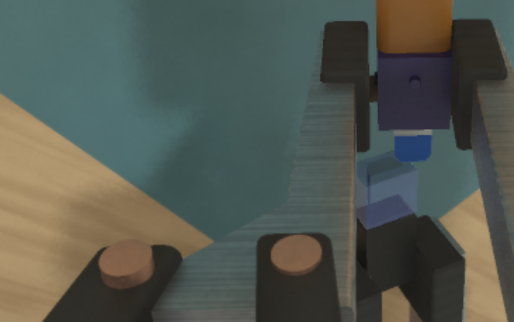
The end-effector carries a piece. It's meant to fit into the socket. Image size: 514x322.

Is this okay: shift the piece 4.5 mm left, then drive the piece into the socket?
Not yet. Twist the piece 26° counterclockwise, as seen from its tail end. Then make that move, and slide it straight in.
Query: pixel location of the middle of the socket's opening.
[382, 165]
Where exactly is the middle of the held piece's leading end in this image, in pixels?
[412, 157]
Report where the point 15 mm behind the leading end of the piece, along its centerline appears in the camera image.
[413, 72]
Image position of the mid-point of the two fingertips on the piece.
[408, 57]
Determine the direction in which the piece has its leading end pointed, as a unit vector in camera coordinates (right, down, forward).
[0.00, 0.90, 0.44]
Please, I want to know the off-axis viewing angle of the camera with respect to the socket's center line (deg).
52
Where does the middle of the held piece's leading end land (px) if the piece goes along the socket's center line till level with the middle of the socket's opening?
[412, 165]
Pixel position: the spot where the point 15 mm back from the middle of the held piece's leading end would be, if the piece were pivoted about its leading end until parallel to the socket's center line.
[413, 74]
